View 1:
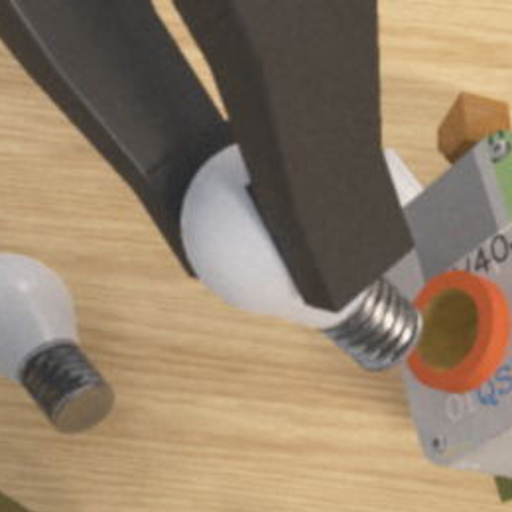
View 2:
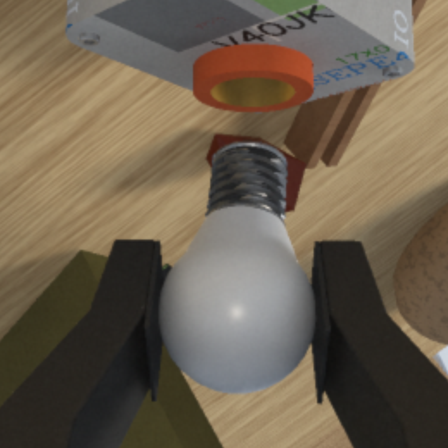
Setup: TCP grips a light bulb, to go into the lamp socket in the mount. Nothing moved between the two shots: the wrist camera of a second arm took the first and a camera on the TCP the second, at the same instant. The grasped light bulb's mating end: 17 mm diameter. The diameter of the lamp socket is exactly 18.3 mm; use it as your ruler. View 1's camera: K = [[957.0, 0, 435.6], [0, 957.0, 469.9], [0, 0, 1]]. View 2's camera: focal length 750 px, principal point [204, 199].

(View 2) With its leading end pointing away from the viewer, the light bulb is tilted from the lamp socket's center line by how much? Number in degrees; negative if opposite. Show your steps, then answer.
If it were straight, the light bulb would be seen about 75° from end-on
It's seen about 54° from end-on
Its rear end leans 75 - 54 = 21° toward the viewer, so its leading end points away from the viewer
So: 21

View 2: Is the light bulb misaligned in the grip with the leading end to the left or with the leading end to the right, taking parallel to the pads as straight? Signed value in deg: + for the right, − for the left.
4

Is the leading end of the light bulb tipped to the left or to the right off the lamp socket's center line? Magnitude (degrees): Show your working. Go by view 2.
Leading end at [250, 162]
50 mm back along its center line: [230, 381]
If it were straight, that would be at [249, 396]
The difference has a component of 17.9 px to the left
At about 5.12 px/mm, that's 17.9 / 5.12 = 3.5 mm
Its rear end leans asin(3.5 / 50) = 4° that way, so its leading end points to the right
So: 4 degrees right

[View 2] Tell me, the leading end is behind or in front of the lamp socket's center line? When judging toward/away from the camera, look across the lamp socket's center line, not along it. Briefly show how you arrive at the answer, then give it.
View 2: leading end at [250, 162], lamp socket at [252, 92]
View 1: leading end at [392, 340], lamp socket at [446, 329]
Let g be the gap along the axis, d the offset away from view 2's camera, and s the offset to the right in view 2
s ≈ -0.6 mm
In view 2 it looks 15.1 mm out along the axis: 0.94 g + 0.35 d = 15.1
In view 1 it looks 5.5 mm across the axis (down is positive): 1.0 d - 0.08 s = 5.5
Solving: g = 14.0 mm, d = 5.5 mm
So: Behind
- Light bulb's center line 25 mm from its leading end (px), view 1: [310, 266]
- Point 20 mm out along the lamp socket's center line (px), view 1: [380, 307]
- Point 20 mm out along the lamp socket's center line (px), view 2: [252, 182]
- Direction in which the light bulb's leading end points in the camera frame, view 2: [0.10, -0.84, 0.54]
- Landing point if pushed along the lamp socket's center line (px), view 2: [250, 101]
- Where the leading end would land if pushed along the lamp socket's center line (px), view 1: [438, 353]

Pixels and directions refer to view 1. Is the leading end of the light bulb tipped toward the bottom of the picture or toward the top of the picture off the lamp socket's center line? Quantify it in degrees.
21 degrees down

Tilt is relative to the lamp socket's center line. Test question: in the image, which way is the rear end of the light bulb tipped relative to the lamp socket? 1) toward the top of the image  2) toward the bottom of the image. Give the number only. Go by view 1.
1
